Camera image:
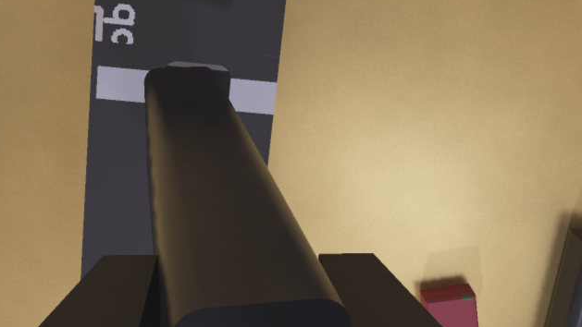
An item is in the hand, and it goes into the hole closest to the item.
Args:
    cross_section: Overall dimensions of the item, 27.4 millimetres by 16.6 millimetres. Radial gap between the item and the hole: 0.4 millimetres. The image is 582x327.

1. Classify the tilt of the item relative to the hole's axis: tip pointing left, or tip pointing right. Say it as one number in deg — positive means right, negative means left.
-8.4
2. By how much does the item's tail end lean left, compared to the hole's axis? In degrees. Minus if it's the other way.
-8.4
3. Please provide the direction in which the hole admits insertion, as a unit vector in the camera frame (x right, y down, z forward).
[0.00, -0.22, 0.98]
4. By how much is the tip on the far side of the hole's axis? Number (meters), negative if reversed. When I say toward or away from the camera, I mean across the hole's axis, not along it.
-0.003
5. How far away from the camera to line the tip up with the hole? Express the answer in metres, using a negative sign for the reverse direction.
+0.003
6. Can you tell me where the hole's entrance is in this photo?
[193, 116]
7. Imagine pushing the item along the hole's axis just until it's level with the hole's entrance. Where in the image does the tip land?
[187, 103]
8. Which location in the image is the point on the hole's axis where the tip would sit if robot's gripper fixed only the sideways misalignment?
[188, 139]
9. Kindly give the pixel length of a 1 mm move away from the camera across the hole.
3.7
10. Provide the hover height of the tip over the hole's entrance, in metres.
0.019
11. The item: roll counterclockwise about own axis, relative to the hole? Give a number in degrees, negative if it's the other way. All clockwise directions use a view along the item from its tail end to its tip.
+5.8
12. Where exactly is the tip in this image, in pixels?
[181, 125]
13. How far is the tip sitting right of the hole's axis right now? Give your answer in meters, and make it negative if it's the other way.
-0.002
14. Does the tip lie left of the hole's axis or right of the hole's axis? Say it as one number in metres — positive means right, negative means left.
-0.002
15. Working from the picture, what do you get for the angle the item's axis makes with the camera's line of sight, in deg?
16.8
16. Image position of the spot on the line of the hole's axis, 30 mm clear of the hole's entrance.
[184, 154]
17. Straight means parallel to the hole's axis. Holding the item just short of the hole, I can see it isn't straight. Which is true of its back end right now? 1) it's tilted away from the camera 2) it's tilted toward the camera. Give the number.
2
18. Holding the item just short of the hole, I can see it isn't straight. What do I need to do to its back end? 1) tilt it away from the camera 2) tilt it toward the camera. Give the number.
1
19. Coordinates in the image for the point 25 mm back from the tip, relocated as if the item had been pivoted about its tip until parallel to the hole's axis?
[171, 161]
